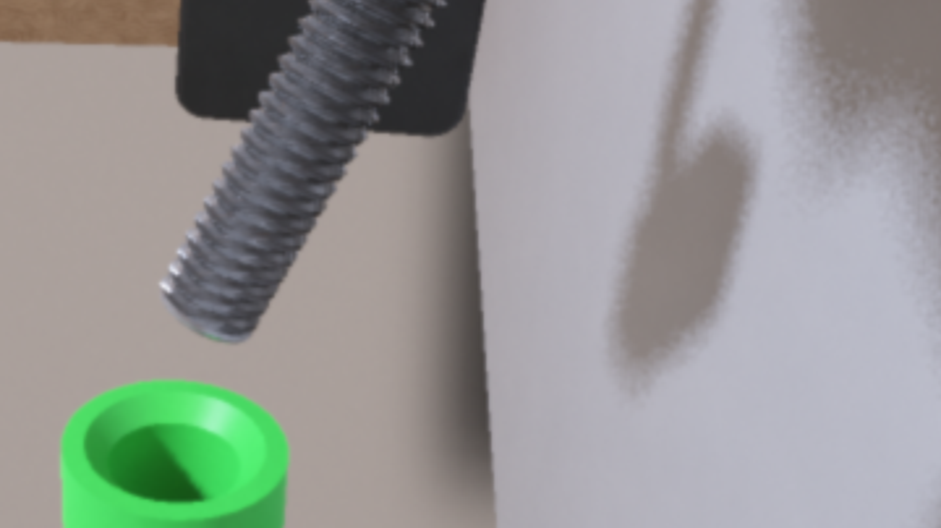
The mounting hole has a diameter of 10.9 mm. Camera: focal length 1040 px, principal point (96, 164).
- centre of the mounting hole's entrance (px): (174, 442)
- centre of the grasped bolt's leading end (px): (204, 312)
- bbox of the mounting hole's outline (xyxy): [107, 404, 241, 486]
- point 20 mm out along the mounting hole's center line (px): (178, 218)
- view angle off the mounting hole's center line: 54°
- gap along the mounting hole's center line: 0.37 cm
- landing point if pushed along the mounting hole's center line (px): (203, 346)

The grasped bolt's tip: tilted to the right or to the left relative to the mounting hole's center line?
left

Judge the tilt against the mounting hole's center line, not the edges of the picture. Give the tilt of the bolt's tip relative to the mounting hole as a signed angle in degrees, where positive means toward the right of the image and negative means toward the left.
-24°

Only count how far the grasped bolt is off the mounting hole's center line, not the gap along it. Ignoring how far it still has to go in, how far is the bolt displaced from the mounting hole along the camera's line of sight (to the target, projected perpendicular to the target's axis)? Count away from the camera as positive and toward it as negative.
+15.1 mm

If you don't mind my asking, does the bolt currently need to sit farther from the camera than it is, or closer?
closer
